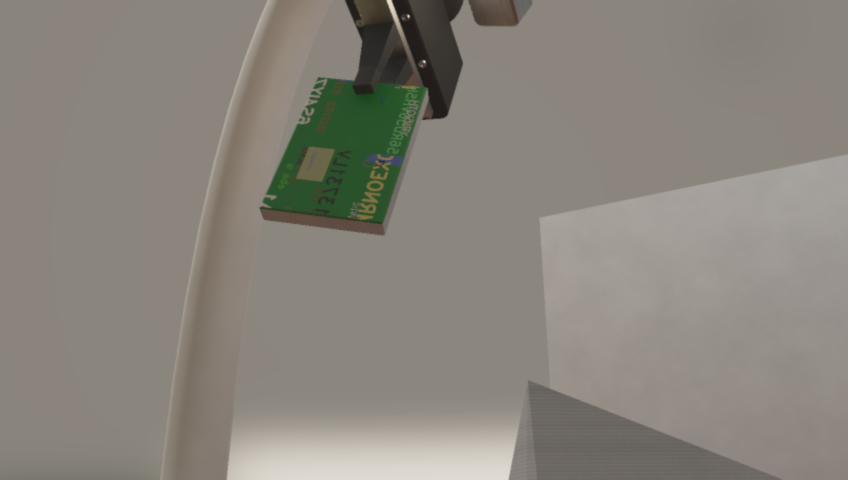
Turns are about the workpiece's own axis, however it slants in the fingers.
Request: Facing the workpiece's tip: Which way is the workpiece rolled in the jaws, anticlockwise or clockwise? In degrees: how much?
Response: Clockwise, 13°
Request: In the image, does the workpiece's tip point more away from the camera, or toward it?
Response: Toward
